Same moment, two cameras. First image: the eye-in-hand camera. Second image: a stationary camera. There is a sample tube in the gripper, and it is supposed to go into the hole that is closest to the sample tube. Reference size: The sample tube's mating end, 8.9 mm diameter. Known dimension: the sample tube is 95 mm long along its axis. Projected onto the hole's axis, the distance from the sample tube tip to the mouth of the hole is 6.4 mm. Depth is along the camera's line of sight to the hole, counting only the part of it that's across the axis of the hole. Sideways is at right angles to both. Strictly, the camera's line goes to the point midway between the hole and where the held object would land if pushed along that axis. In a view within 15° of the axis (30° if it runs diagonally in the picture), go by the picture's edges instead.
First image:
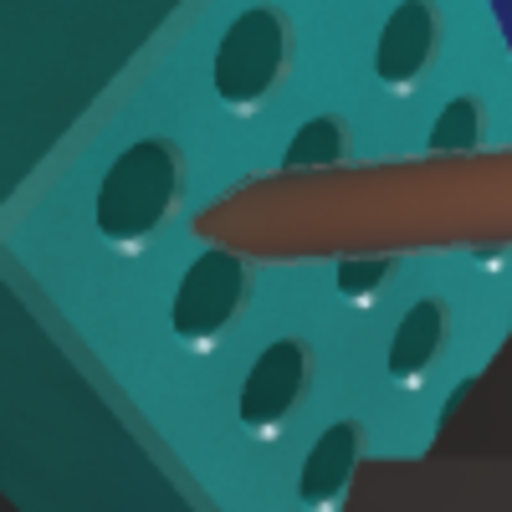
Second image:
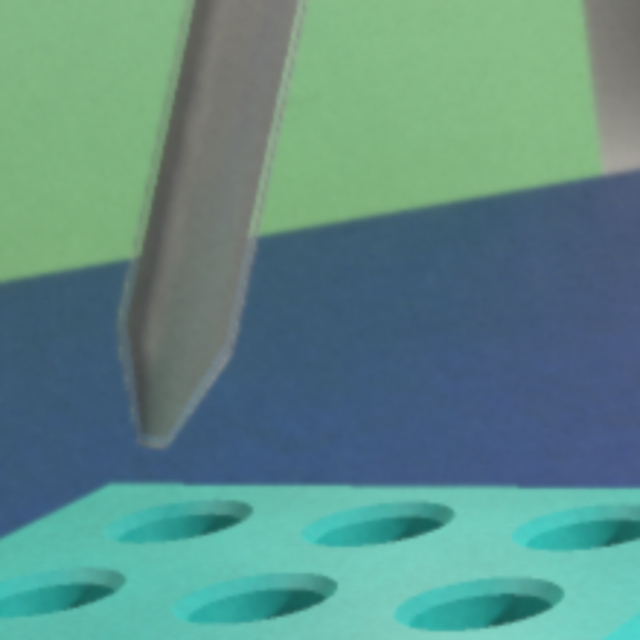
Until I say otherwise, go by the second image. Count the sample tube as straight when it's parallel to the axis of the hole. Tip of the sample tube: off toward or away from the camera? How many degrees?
Toward, 4°
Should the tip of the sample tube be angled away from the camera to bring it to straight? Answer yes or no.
yes
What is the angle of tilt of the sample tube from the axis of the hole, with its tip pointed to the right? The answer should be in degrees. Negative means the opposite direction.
-20
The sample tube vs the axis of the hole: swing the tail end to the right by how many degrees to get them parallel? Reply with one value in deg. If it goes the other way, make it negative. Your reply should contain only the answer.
-20
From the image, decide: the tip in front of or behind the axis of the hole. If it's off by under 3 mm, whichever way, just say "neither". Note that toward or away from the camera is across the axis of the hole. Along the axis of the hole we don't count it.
neither
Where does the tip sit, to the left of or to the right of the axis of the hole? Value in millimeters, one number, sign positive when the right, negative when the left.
-1
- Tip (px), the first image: (195, 225)
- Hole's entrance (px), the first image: (143, 195)
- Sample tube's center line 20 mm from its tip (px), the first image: (363, 209)
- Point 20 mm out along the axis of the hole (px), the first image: (305, 255)
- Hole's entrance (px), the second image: (178, 520)
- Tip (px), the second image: (151, 444)
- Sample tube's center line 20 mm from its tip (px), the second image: (206, 189)
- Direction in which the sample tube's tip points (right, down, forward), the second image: [-0.22, 0.97, 0.08]
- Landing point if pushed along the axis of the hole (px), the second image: (164, 525)
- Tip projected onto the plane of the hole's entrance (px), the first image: (145, 206)
